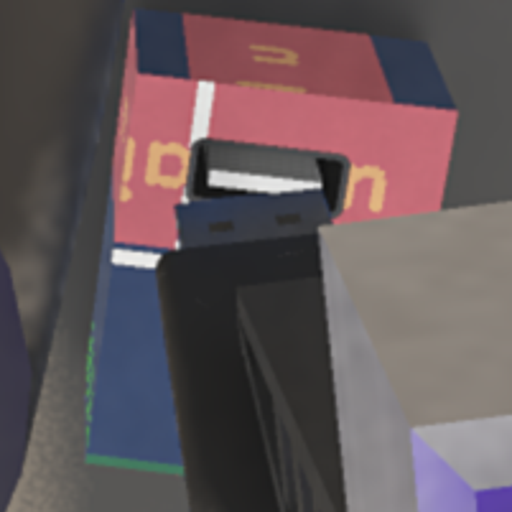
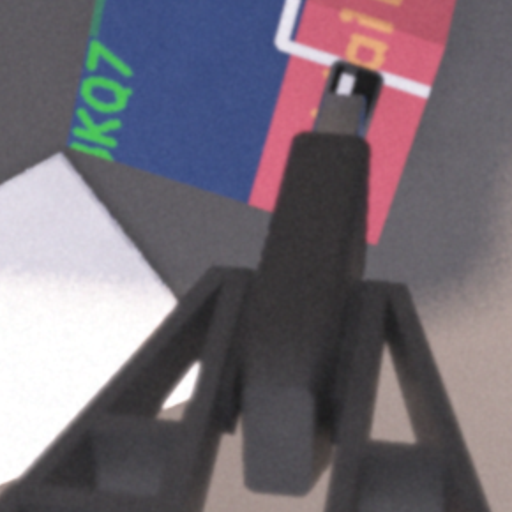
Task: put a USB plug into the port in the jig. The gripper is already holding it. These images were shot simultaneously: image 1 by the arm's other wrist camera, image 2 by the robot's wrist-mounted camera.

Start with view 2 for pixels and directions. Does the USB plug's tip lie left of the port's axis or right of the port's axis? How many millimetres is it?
right, 0.7 mm
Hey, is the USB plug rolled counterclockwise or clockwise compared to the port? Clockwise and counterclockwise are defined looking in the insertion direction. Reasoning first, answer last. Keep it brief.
Across its leading end, its midline runs from (322, 140) to (363, 143)
Matched to the port, that would run from (322, 135) to (362, 147)
So it's rolled about 14° counterclockwise
Final answer: counterclockwise
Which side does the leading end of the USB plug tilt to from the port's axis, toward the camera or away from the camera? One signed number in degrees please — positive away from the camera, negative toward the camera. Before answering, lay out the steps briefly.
Leading end at (342, 141)
30 mm back along its center line: (307, 303)
If it were straight, that would be at (295, 291)
The difference has a component of 7.8 px away from the camera
At about 8.86 px/mm, that's 7.8 / 8.86 = 0.9 mm
Its rear end leans asin(0.9 / 30) = 2° that way, so its leading end points toward the camera
Final answer: -2
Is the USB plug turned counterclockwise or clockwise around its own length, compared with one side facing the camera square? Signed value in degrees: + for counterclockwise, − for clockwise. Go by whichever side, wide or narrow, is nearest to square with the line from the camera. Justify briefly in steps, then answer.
Across its leading end, its midline runs from (322, 140) to (363, 143)
Square to the camera, that would run from (322, 137) to (363, 146)
So it's rolled about 9° counterclockwise
Final answer: 9
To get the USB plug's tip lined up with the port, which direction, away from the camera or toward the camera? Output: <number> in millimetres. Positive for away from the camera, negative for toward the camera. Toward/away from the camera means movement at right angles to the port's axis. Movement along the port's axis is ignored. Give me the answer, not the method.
2.4
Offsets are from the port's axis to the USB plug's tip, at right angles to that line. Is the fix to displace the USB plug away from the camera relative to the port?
Yes
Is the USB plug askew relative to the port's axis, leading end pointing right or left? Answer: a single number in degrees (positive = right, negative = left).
-3
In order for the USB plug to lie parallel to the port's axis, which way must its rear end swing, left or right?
left
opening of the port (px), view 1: (267, 178)
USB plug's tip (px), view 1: (249, 219)
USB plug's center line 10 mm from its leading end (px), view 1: (264, 273)
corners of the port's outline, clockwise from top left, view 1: (198, 143), (344, 160), (335, 213), (190, 196)
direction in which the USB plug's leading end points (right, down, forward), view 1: [0.05, -0.23, 0.97]
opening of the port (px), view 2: (343, 117)
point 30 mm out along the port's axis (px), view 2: (299, 254)
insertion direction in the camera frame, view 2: [0.11, -0.55, 0.83]
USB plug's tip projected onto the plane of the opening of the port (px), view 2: (355, 101)
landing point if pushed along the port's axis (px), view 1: (240, 167)
